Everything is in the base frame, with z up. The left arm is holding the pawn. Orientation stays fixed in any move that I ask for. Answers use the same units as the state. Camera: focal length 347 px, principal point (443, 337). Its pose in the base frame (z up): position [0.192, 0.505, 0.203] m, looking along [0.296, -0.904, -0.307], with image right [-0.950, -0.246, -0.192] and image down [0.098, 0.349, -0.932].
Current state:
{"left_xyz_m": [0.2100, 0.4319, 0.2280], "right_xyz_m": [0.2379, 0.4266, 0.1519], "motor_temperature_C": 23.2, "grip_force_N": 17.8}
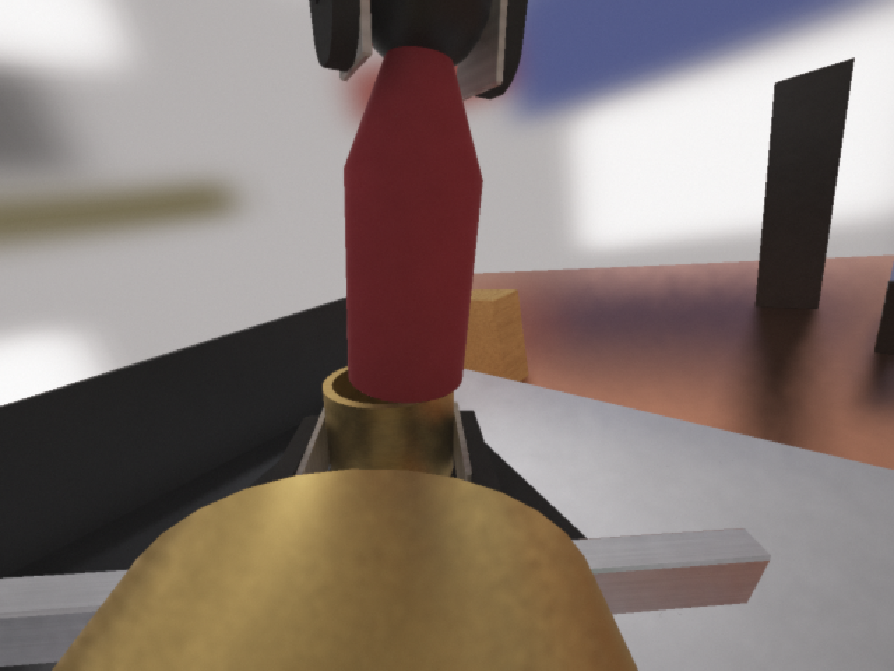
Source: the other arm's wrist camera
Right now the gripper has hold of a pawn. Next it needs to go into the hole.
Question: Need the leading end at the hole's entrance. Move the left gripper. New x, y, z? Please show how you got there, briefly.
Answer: Now at [0.2100, 0.4319, 0.2280]
Move by [0.0081, -0.0062, -0.0038]
x: 0.2100 + 0.0081 = 0.2181
y: 0.4319 - 0.0062 = 0.4257
z: 0.2280 - 0.0038 = 0.2242
Answer: [0.2181, 0.4257, 0.2242]
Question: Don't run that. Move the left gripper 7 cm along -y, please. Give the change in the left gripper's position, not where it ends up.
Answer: [0.0000, -0.0700, 0.0000]
